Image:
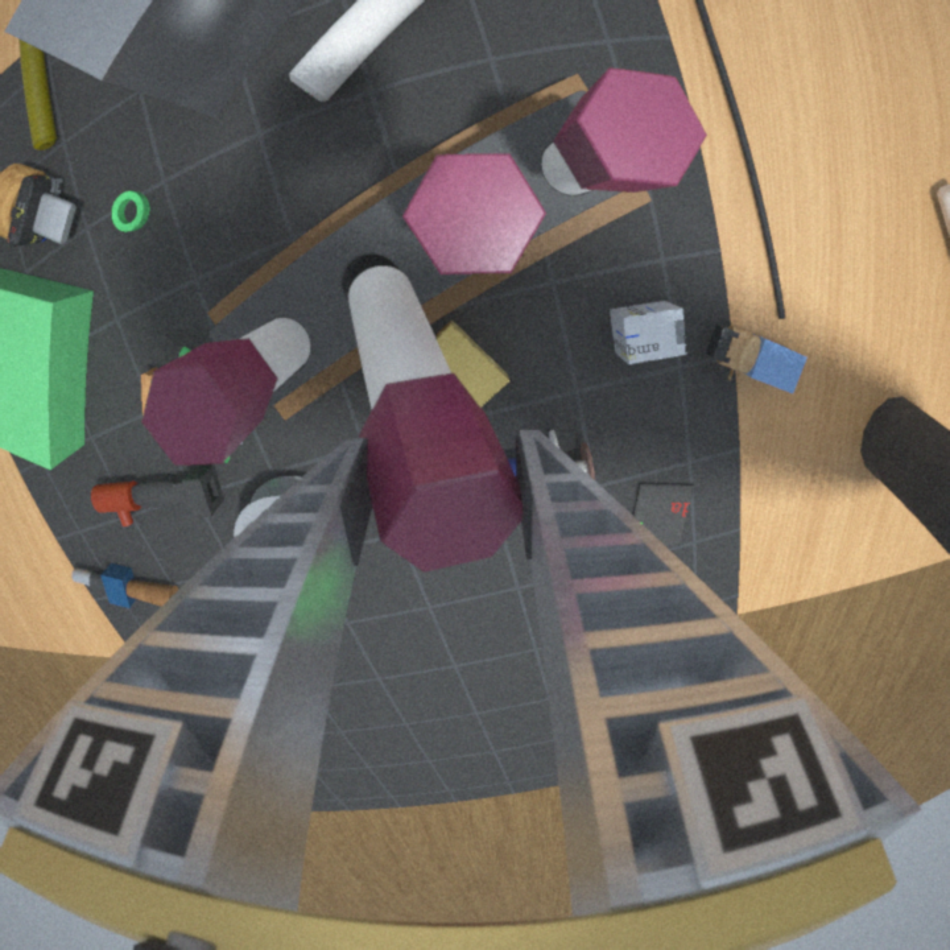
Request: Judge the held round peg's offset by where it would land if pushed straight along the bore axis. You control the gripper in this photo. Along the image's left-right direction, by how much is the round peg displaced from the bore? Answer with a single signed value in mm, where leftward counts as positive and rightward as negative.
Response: -5.2 mm

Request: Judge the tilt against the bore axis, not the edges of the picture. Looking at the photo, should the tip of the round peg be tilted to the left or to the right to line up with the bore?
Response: To the right.

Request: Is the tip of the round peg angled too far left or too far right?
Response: Too far left

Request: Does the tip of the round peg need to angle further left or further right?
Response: Further right

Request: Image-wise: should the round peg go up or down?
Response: Up

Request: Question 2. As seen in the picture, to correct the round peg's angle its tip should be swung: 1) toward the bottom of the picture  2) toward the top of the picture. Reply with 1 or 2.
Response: 1

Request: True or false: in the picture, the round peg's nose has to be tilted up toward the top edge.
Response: False

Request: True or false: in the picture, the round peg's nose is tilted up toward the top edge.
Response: True
